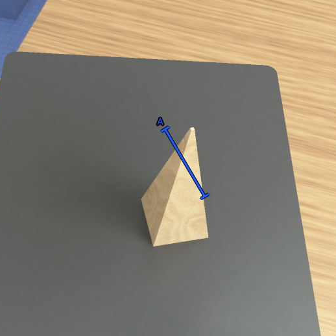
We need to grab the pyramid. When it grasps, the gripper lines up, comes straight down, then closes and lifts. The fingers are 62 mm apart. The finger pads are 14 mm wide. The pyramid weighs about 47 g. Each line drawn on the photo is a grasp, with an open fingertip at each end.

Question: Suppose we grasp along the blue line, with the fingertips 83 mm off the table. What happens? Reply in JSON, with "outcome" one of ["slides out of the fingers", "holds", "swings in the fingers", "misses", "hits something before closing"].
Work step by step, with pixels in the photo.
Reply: Open fingertips: (165, 129) and (204, 196)
Way in: clear.
The fingers overlap it by 28 mm from their tips.
Width at the pads: 14 mm
Once gripped, the pads press on it about 10° from head-on.
Weight: about 47 g
Center of mass: (178, 198), 2 mm horizontally from the middle of where it's gripped
The pads can hold that.
Answer: {"outcome": "holds"}
